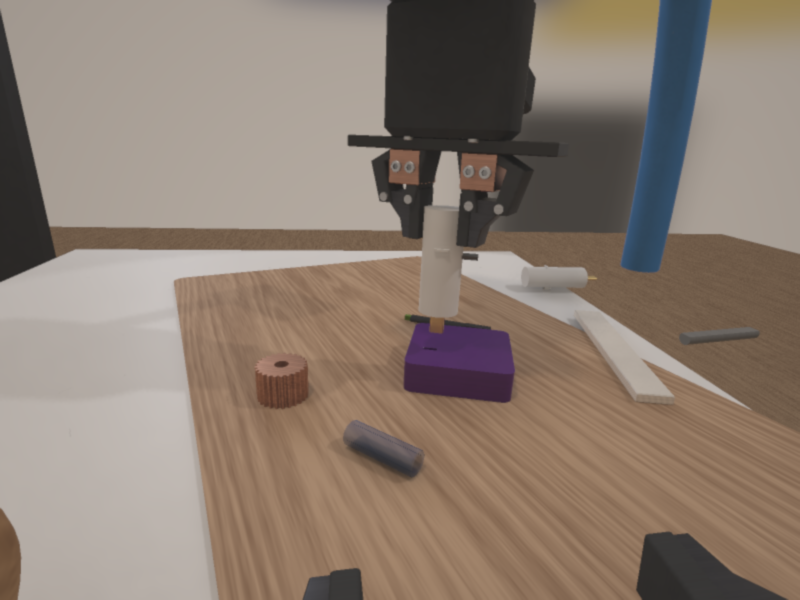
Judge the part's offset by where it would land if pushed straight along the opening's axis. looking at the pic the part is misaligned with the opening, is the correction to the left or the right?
to the left
